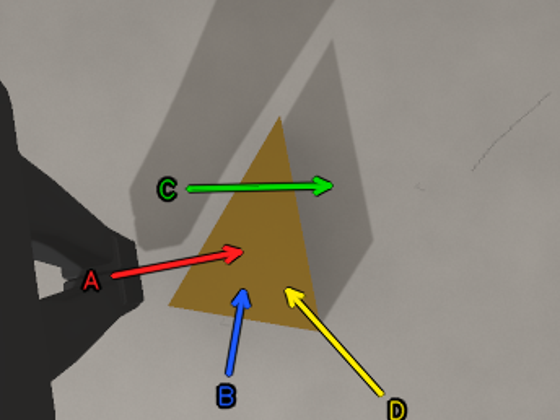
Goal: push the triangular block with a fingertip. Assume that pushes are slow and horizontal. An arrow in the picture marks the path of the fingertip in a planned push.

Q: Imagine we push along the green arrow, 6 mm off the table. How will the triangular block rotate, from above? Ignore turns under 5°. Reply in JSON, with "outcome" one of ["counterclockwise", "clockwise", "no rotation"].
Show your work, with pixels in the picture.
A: The push goes from (189, 188) to (328, 185).
In the picture, it goes mostly right.
The center of mass is at (258, 250).
The push's line passes above the center of mass.
Pushing right, above the center of mass, turns it clockwise.
Answer: {"outcome": "clockwise"}
